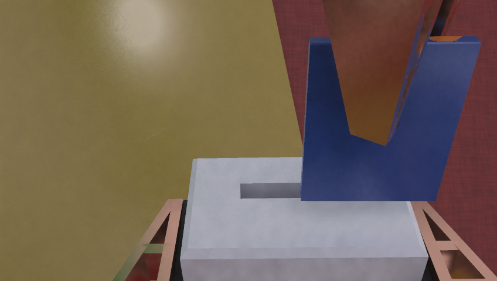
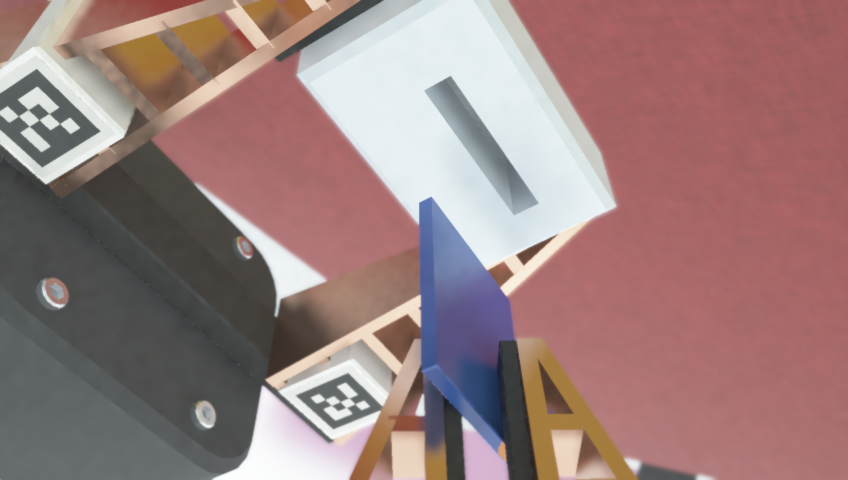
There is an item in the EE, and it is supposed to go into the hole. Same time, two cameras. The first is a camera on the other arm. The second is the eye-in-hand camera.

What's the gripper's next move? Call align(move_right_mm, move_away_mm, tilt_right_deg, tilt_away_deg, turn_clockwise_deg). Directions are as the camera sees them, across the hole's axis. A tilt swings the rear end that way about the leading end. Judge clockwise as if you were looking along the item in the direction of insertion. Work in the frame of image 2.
align(4.0, -13.2, 0, 0, -1)

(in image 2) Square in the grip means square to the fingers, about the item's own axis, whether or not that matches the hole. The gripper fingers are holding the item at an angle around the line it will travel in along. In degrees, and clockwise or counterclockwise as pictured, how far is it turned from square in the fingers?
31 degrees, counterclockwise
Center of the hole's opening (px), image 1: (304, 190)
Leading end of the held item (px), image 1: (366, 197)
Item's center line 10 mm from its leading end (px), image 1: (373, 155)
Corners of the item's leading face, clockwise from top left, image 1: (300, 193), (432, 193), (435, 201), (300, 201)
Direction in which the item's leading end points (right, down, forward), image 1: [0.02, 0.78, 0.63]
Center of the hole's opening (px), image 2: (484, 149)
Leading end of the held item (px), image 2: (466, 252)
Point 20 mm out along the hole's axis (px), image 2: (494, 237)
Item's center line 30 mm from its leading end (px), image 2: (478, 412)
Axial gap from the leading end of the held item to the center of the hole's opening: 7.2 mm
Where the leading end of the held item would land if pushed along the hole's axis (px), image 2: (464, 222)
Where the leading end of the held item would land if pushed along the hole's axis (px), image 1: (362, 224)

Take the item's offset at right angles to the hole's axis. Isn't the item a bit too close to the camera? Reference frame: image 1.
Yes

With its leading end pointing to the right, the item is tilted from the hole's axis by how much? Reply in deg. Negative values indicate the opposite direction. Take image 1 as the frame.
0
